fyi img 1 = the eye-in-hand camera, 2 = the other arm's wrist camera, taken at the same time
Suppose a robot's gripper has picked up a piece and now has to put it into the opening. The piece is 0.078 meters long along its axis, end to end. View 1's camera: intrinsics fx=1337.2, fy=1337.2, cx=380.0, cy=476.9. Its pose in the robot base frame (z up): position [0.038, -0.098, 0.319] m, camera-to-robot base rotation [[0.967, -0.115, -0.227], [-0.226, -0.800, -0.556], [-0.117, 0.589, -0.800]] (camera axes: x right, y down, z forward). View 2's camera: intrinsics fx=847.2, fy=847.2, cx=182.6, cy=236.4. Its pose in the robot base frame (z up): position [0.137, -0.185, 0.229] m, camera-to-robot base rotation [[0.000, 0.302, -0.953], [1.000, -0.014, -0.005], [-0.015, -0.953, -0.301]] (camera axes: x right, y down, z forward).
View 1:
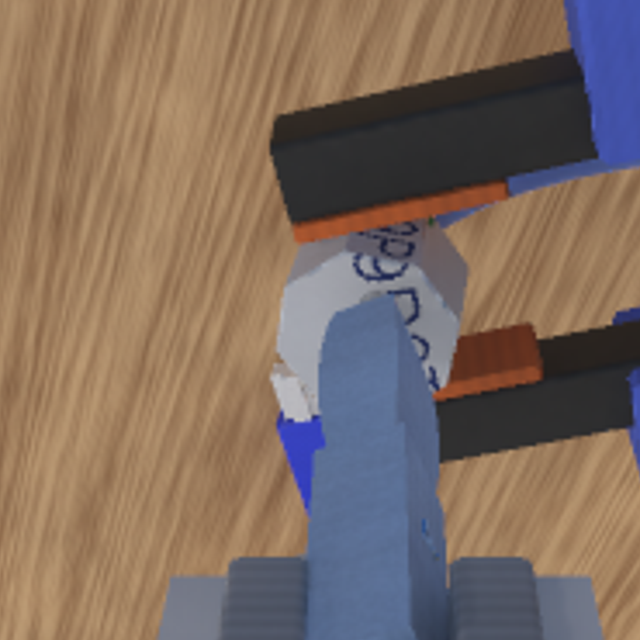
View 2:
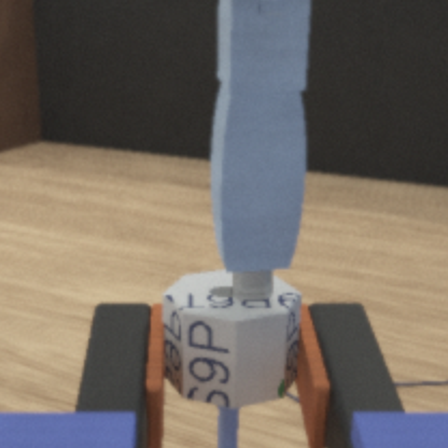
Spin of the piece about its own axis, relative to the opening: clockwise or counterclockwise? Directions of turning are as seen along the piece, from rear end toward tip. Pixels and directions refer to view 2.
counterclockwise

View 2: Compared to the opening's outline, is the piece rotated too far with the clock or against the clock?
against

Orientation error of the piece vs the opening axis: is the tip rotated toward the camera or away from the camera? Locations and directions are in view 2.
away

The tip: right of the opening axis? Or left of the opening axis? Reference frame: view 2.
right

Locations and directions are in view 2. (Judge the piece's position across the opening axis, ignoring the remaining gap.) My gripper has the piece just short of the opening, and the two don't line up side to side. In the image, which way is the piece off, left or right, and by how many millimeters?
Right, 3.7 mm

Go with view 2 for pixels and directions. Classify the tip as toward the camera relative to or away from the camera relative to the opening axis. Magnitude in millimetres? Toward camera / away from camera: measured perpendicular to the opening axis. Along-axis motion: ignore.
toward, 2.2 mm

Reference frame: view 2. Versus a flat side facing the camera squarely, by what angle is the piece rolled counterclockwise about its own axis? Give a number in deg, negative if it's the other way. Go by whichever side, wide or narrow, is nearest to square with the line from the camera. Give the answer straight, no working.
13

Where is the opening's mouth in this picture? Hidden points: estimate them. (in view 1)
[367, 340]

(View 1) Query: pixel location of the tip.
[379, 314]

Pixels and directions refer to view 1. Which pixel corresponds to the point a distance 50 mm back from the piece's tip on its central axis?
[379, 564]

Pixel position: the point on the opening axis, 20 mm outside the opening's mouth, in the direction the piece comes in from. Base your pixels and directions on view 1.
[345, 427]

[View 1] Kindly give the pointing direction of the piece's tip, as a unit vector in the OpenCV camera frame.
[0.00, -0.56, 0.83]

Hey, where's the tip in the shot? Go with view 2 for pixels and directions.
[252, 294]

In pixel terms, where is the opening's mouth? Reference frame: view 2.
[230, 291]

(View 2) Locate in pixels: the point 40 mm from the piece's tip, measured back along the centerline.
[261, 59]

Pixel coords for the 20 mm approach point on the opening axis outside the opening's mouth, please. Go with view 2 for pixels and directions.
[233, 179]

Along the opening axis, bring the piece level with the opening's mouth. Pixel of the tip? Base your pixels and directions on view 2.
[252, 297]

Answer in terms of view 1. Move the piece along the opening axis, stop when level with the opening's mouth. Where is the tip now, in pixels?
[380, 312]
